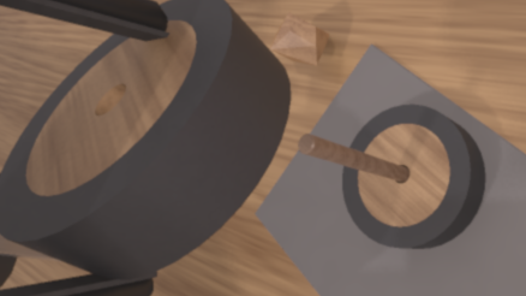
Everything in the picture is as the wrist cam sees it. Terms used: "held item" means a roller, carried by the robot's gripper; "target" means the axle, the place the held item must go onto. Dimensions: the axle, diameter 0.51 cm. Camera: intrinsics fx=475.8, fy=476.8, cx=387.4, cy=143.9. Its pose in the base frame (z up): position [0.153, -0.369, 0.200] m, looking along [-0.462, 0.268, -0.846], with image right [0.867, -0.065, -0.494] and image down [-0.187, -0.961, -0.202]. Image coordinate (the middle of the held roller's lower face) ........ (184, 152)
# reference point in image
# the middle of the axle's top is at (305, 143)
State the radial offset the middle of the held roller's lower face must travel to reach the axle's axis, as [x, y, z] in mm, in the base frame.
[1.4, 8.2, 0.0]

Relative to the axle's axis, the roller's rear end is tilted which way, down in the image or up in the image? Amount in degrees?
Up, 21 degrees

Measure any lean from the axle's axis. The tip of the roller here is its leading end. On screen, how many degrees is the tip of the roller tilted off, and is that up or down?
21°, down

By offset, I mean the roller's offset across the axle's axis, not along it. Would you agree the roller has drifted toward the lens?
Yes

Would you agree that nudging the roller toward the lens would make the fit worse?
Yes

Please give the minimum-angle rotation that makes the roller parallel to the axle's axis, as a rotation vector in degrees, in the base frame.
[21, -2, 0]

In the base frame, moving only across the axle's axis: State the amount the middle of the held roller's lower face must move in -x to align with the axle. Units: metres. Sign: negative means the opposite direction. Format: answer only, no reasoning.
-0.0014

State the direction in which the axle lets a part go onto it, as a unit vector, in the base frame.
[0.00, 0.00, -1.00]

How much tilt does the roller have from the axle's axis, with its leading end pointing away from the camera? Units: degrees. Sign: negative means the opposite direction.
-6

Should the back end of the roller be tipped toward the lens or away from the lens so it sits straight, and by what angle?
Toward the lens, 6°

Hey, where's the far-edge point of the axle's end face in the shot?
(298, 141)

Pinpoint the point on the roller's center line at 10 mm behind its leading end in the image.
(138, 119)

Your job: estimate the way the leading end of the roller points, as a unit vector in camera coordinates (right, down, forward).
[0.45, 0.55, 0.71]

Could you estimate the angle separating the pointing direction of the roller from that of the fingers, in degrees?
30 degrees

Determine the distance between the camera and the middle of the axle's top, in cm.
11.6 cm

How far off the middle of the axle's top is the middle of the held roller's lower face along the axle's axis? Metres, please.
0.0325 m

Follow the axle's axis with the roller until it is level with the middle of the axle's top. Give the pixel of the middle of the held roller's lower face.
(301, 177)
